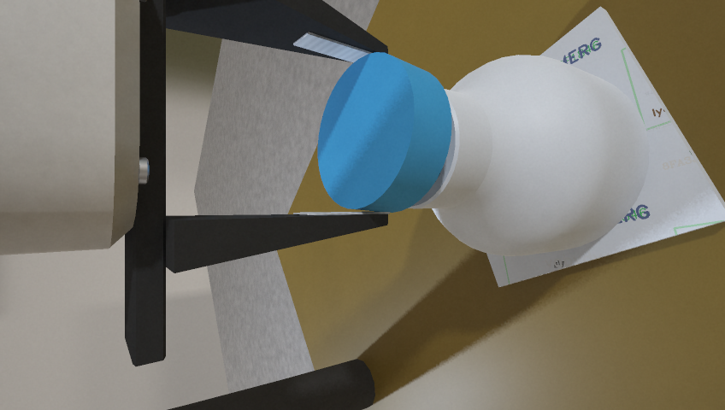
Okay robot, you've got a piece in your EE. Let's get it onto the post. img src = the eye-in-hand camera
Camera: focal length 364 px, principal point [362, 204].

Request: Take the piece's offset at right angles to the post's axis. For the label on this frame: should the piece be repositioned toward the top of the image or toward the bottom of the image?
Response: Bottom
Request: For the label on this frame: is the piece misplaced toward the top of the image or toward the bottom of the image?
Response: Top
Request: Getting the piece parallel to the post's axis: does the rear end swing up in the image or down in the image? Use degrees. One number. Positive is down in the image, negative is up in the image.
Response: 5
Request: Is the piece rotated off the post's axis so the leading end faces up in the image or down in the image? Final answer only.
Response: down
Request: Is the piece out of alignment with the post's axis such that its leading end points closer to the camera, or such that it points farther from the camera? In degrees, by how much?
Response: farther, 2°
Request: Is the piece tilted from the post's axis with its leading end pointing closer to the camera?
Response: no
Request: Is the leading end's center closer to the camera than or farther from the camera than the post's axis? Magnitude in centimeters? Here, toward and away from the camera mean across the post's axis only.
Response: closer, 0.09 cm
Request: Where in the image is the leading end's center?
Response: [394, 141]
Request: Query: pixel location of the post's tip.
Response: [409, 147]
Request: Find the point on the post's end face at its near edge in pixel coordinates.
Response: [454, 153]
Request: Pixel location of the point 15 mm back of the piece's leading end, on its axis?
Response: [361, 132]
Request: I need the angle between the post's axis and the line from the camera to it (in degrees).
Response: 49°
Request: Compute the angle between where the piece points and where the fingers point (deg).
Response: 5°
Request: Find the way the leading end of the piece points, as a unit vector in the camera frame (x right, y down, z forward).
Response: [0.79, 0.08, 0.61]
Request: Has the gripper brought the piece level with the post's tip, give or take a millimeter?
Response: no
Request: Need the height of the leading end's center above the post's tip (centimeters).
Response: 0.83 cm
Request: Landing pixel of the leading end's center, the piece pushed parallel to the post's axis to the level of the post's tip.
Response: [412, 143]
